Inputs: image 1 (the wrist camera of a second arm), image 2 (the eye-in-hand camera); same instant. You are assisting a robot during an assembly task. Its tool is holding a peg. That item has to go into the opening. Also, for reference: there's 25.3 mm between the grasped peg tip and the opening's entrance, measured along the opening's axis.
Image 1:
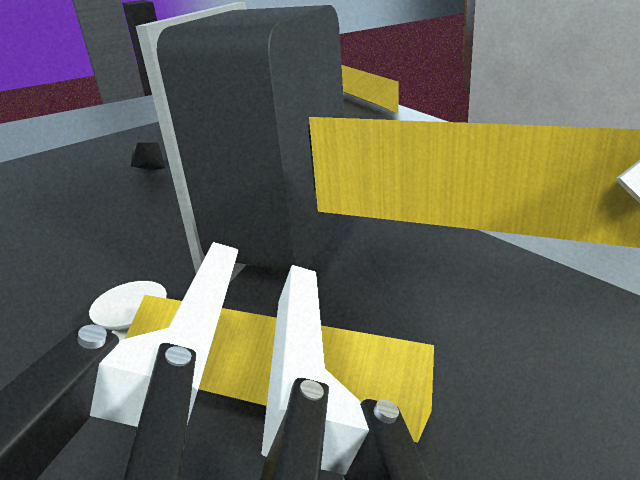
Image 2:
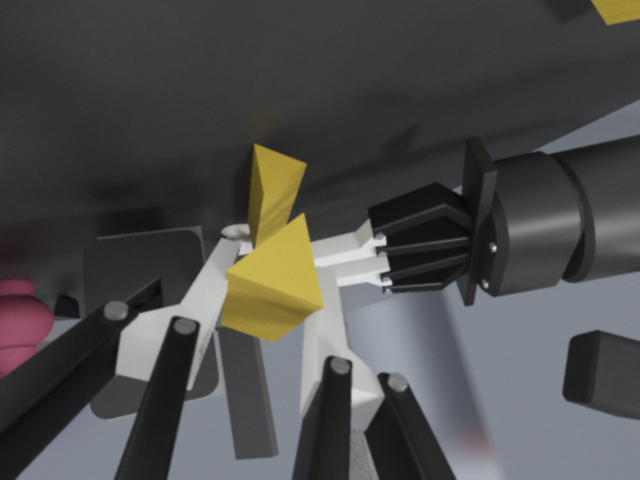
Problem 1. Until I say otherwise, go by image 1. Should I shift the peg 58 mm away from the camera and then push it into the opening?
Yes. It's already straight, so go ahead.
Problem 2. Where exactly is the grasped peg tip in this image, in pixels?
(324, 156)
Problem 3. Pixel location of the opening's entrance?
(320, 155)
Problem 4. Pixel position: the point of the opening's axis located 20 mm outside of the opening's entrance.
(366, 158)
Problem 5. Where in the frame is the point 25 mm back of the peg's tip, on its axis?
(409, 161)
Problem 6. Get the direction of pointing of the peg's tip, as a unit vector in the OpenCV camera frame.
[-0.92, -0.12, 0.38]
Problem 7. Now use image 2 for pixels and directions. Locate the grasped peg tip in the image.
(253, 318)
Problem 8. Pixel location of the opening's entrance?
(146, 304)
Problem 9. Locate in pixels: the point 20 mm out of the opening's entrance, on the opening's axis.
(140, 297)
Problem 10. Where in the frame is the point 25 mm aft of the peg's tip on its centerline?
(257, 310)
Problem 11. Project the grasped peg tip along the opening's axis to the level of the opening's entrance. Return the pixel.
(249, 325)
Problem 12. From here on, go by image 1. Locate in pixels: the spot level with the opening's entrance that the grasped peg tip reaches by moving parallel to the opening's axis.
(249, 150)
